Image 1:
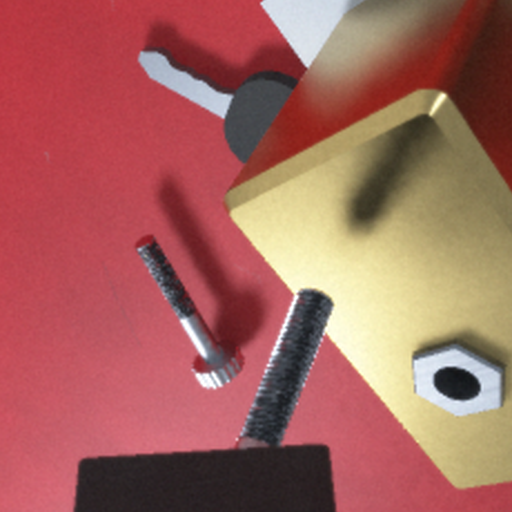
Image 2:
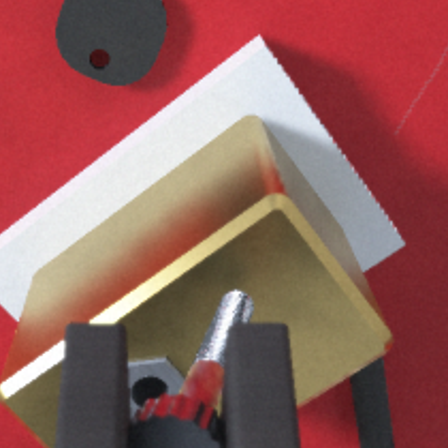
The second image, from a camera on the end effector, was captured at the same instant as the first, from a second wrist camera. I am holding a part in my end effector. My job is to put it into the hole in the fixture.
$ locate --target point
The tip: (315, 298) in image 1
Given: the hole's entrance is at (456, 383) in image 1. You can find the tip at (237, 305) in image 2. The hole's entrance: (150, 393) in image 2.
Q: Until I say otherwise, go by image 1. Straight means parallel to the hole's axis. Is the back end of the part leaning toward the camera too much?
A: No
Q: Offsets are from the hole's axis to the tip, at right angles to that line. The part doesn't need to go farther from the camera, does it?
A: Yes, it does.
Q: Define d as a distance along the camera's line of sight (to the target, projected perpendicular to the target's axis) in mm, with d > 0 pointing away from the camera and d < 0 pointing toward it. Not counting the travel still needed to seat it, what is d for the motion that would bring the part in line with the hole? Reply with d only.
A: 9
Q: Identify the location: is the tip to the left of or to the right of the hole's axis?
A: Left
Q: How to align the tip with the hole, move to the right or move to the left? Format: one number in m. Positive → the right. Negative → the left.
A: 0.020
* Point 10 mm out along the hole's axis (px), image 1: (435, 442)
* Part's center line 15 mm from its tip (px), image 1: (273, 406)
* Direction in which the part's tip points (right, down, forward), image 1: [0.36, -0.87, 0.34]
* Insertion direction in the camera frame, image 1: [0.41, -0.73, 0.55]
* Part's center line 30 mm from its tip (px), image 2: (190, 417)
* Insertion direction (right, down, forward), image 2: [0.00, -0.45, 0.90]
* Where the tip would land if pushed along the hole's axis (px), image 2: (236, 293)
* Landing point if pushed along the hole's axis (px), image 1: (326, 278)
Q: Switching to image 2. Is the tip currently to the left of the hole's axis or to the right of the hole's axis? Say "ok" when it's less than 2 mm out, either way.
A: Right
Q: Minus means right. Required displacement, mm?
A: 14 mm
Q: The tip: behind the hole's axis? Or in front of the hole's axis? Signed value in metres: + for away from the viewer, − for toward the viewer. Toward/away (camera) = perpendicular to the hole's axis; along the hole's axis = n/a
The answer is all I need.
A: -0.017
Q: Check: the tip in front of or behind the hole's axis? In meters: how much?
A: In front, 0.017 m
